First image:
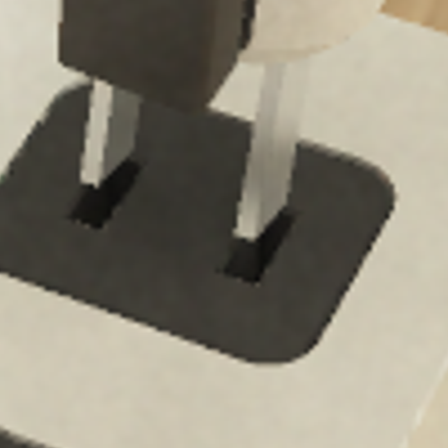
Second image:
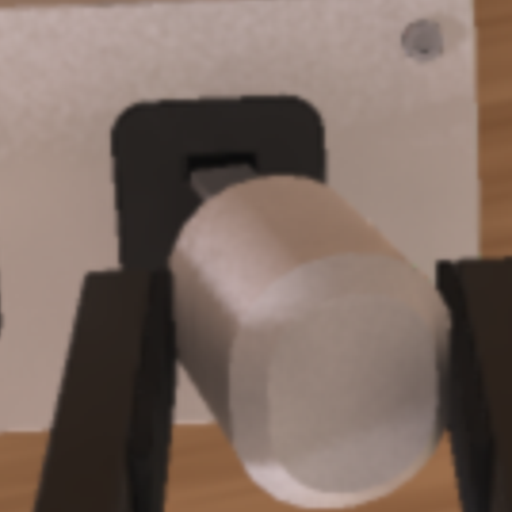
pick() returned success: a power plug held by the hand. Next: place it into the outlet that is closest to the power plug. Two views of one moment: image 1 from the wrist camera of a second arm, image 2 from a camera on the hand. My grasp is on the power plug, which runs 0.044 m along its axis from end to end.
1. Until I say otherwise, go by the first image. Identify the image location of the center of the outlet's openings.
(182, 214)

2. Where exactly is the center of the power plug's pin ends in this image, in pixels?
(182, 196)

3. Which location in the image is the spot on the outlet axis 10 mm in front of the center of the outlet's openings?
(186, 120)

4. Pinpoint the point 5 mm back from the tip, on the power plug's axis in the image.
(191, 138)

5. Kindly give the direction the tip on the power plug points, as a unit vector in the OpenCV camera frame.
[-0.11, 0.85, 0.52]

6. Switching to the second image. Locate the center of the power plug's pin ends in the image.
(221, 230)

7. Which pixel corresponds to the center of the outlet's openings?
(222, 223)

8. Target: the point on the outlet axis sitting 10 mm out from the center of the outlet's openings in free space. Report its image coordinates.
(220, 258)

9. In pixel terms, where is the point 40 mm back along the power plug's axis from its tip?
(338, 375)

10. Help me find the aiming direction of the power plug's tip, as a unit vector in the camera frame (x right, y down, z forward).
[-0.29, -0.21, 0.93]

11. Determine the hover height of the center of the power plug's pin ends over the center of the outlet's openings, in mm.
2 mm

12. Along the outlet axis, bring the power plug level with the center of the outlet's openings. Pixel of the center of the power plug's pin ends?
(222, 223)

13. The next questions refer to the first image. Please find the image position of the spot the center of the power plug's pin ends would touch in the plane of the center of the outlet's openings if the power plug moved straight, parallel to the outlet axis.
(181, 215)

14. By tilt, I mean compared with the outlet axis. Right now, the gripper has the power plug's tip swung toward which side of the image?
Left

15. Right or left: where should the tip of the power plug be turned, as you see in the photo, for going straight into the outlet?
right

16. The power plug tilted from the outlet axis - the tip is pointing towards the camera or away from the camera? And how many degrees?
Towards, 16°

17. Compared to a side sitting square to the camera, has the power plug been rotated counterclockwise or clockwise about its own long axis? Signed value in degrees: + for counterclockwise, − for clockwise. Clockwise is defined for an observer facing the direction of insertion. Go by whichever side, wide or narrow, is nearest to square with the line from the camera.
-19

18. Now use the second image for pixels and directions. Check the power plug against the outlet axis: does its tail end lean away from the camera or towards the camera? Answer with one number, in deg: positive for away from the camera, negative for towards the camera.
-3

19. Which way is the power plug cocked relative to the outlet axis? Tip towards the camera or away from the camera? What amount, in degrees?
Away, 3°
